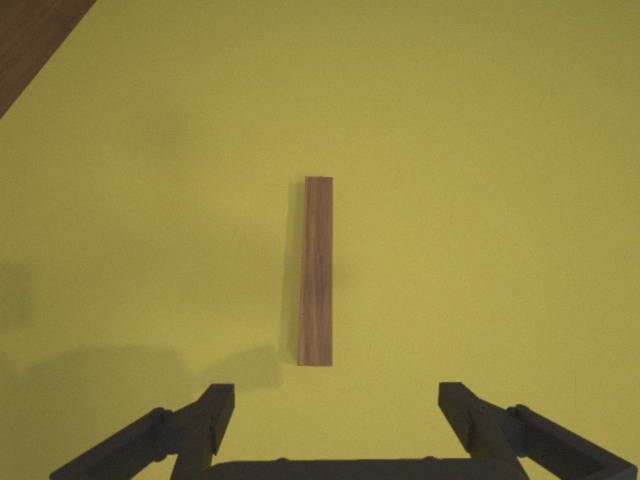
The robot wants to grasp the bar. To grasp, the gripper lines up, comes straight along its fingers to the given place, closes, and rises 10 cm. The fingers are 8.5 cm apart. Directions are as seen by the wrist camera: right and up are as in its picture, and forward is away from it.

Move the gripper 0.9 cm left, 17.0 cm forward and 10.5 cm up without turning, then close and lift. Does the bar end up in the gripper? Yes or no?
Yes

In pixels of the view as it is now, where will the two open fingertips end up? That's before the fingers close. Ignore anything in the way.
(274, 197) and (362, 197)
